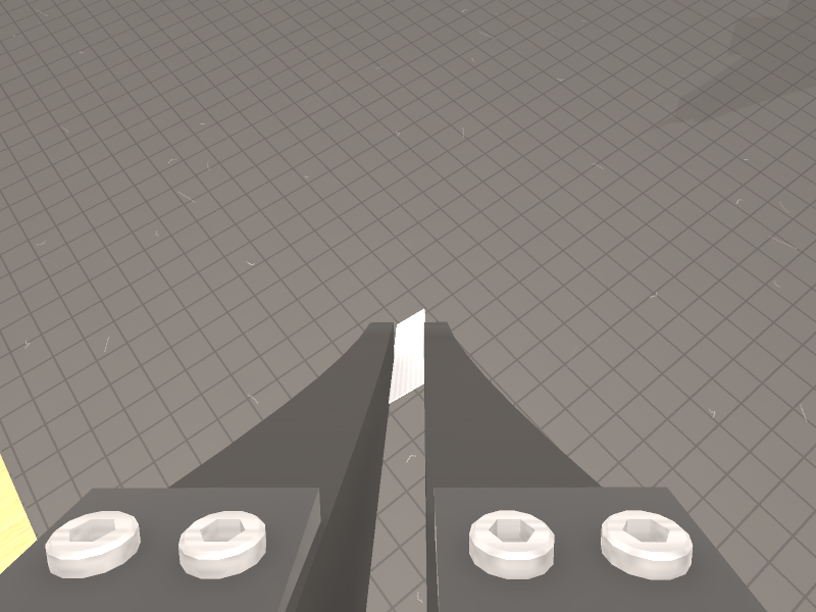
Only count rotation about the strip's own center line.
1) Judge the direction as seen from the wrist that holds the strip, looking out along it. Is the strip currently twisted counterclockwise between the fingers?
Yes

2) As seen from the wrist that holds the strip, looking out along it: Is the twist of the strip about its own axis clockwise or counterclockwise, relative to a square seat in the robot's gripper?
Counterclockwise

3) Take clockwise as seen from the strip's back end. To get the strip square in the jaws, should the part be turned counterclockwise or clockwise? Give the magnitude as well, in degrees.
31° clockwise
